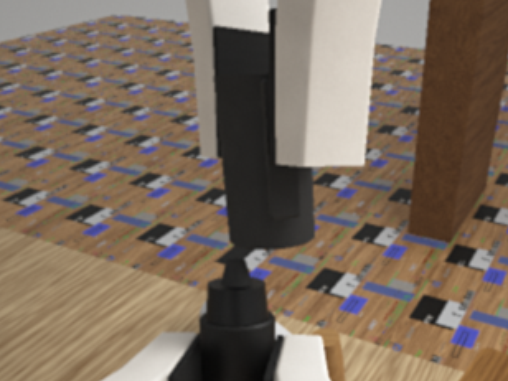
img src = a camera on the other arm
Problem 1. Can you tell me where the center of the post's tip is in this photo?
(235, 260)
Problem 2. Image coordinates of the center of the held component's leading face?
(272, 238)
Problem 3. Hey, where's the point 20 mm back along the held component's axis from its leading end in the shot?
(266, 148)
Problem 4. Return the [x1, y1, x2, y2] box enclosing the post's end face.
[226, 258, 245, 262]
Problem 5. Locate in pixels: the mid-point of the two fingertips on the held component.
(274, 160)
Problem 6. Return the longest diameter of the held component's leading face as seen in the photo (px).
86
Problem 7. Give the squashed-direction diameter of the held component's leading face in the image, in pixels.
22
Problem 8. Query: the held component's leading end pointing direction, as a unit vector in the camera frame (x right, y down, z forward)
[0.03, 0.93, 0.37]
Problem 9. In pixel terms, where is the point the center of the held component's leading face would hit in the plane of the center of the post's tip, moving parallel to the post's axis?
(272, 261)
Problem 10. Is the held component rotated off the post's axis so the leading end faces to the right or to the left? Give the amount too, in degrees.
3° right
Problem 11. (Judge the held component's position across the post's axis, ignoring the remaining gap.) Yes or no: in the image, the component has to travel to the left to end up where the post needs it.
Yes
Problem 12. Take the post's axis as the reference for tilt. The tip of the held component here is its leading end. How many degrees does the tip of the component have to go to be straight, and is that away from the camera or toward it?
5°, toward the camera
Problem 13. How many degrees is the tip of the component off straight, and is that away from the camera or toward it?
5°, away from the camera
